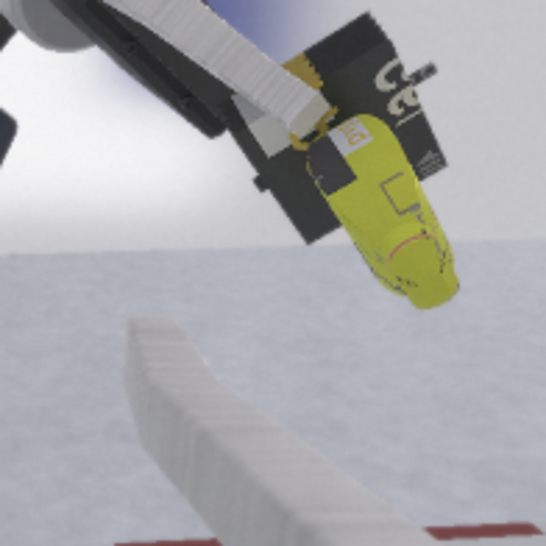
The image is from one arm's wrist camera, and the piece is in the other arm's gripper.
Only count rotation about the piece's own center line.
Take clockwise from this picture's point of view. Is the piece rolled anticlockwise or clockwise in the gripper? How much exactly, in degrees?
clockwise, 7.3°
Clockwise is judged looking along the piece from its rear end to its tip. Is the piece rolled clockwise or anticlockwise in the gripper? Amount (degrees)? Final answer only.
anticlockwise, 7.3°
